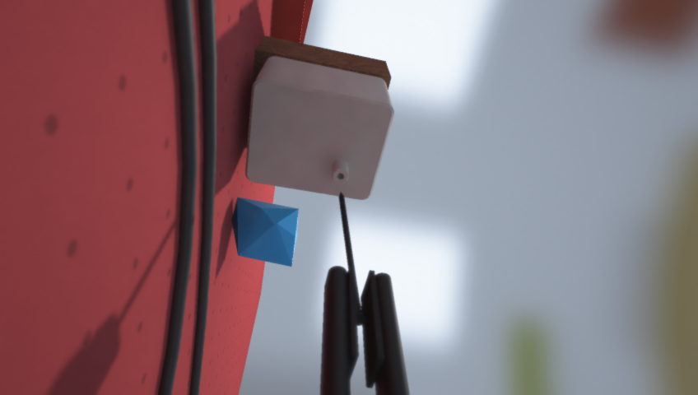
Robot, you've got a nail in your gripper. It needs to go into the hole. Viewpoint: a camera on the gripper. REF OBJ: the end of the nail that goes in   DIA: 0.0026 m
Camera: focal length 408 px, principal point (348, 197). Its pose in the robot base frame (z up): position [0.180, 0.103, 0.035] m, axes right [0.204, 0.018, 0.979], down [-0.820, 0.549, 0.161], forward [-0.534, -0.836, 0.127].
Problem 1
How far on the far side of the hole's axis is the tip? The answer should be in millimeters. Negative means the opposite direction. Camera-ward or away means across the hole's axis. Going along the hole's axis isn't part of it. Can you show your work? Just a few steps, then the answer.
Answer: Tip at (340, 192), hole at (340, 176)
Gap along the axis ≈ 19.0 mm
Pushed straight in, it lands at (340, 172)
Its miss has a component of 4.6 px to the near side
Scale that way ≈ 1.71 px/mm
Offset = 4.6 / 1.71 = 2.7 mm
Answer: -2.7
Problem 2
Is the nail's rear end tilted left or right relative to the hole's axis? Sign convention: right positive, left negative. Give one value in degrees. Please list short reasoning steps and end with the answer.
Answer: Tip at (340, 192)
50 mm back along its center line: (351, 269)
If it were straight, that would be at (341, 266)
The difference has a component of 10.6 px right
At about 2.73 px/mm, that's 10.6 / 2.73 = 3.9 mm
Its rear end leans asin(3.9 / 50) = 4° that way, so its tip points left
Answer: 4
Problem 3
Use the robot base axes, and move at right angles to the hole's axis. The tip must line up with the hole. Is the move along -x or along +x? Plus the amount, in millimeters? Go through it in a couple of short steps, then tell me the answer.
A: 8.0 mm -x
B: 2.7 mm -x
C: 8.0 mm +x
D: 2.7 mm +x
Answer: Move right ≈ -0.2 mm, along [0.19, 0.00, 0.98]
Move to the far side ≈ 2.7 mm, along [-0.98, 0.00, 0.19]
x: -0.2 × 0.19 + 2.7 × -0.98 = -2.7 mm
Answer: B
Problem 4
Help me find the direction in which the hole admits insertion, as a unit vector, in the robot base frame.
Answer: [0.00, -1.00, 0.00]
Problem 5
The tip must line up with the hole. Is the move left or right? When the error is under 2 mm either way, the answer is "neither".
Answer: neither
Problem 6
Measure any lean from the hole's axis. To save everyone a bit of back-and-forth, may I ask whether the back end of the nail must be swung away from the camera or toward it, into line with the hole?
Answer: Toward
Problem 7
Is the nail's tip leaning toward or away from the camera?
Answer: It's leaning toward the camera.
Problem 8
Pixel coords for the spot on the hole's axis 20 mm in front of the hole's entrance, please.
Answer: (340, 198)
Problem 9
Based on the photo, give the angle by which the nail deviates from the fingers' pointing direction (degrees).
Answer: 5
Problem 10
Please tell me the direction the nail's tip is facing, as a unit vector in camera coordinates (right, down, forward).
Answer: [-0.10, -0.58, 0.81]
